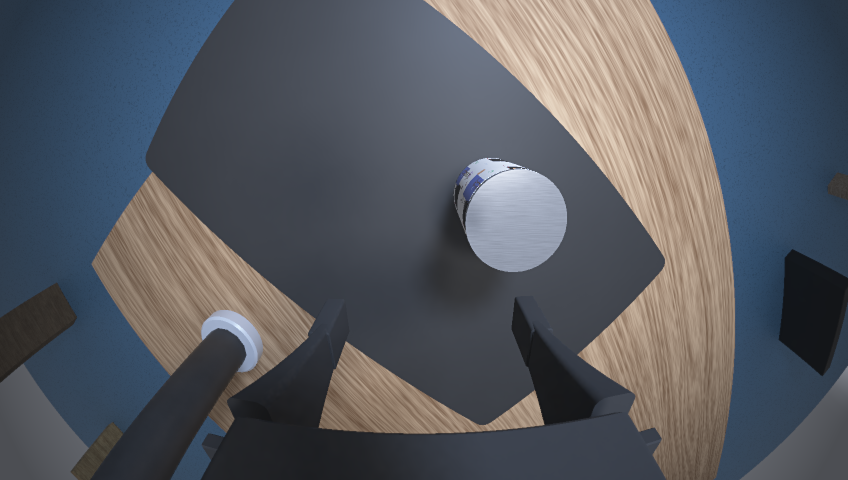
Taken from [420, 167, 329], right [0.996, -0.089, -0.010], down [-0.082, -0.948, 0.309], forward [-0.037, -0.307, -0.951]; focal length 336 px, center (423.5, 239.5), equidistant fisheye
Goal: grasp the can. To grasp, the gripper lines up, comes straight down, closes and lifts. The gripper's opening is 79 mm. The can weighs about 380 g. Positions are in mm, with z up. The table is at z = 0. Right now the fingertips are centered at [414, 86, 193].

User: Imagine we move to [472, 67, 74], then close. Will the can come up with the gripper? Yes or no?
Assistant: No

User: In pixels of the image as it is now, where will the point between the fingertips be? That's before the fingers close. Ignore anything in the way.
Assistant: [501, 255]

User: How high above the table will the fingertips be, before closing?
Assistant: 74 mm

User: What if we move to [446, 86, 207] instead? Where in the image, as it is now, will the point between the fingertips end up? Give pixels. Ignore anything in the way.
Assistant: [503, 327]

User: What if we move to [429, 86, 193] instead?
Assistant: [462, 313]

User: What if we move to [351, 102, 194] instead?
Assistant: [296, 294]

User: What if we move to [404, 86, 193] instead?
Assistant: [407, 318]
